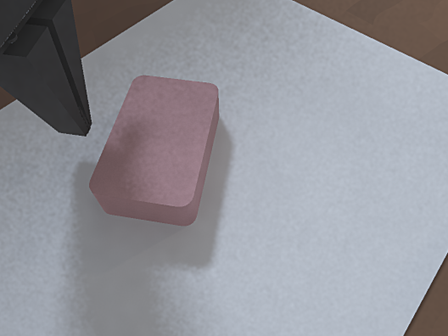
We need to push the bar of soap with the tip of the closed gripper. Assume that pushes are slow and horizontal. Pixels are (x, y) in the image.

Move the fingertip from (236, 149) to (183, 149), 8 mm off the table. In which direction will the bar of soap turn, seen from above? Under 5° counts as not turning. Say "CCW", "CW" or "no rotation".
no rotation
